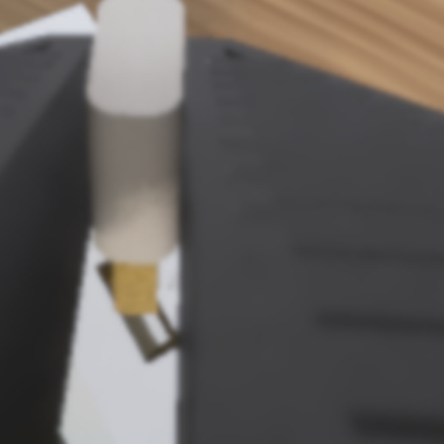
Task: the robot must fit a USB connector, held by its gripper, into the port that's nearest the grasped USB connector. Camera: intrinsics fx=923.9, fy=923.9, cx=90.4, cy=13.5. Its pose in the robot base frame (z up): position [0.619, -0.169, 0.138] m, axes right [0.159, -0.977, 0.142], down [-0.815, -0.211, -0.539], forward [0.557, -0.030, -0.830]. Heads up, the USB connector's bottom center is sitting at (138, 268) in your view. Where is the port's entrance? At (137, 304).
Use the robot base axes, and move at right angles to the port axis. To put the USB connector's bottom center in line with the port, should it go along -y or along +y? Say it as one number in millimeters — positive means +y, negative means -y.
-1
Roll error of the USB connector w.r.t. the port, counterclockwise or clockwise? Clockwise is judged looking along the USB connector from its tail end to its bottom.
Clockwise
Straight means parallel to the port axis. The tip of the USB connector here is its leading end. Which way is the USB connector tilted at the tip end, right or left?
Right
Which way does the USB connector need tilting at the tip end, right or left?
Left
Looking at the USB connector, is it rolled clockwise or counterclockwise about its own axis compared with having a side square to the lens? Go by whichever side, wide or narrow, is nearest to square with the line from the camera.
Clockwise
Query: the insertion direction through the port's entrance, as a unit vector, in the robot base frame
[0.00, 0.00, -1.00]
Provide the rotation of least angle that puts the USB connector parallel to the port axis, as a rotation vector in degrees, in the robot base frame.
[13, -17, 0]
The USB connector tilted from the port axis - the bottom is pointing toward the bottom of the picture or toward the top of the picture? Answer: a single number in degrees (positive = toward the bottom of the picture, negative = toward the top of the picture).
+18.9
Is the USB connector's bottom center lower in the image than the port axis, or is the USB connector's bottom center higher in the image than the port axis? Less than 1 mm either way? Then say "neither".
Higher
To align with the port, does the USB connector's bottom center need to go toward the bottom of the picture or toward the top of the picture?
Down
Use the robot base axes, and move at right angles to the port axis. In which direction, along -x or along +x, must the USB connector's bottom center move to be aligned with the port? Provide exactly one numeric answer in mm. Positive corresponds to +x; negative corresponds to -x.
-2
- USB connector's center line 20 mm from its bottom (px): (138, 140)
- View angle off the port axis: 19.0°
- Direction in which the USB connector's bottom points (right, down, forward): [0.03, 0.79, 0.62]
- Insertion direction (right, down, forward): [-0.14, 0.54, 0.83]
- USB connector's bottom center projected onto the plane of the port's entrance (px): (127, 286)
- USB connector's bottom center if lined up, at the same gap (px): (149, 287)
